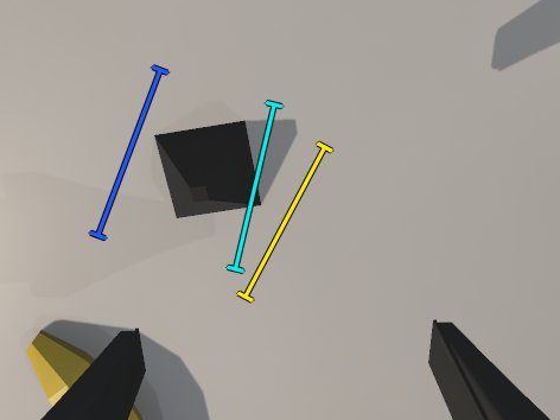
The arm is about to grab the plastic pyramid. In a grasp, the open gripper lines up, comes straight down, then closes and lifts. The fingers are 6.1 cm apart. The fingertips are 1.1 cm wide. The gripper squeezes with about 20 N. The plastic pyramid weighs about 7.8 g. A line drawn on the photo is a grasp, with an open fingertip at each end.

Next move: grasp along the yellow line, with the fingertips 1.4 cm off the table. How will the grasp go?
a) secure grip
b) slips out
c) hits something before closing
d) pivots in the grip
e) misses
e
